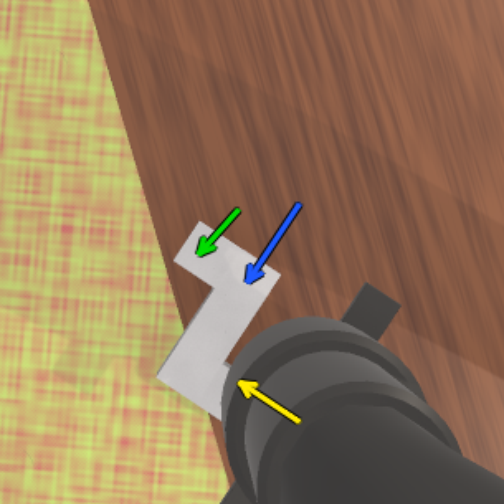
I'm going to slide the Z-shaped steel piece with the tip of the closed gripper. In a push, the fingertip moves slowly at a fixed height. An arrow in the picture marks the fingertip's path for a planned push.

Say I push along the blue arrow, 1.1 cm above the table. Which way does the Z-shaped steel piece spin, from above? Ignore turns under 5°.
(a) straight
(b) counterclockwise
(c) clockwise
a
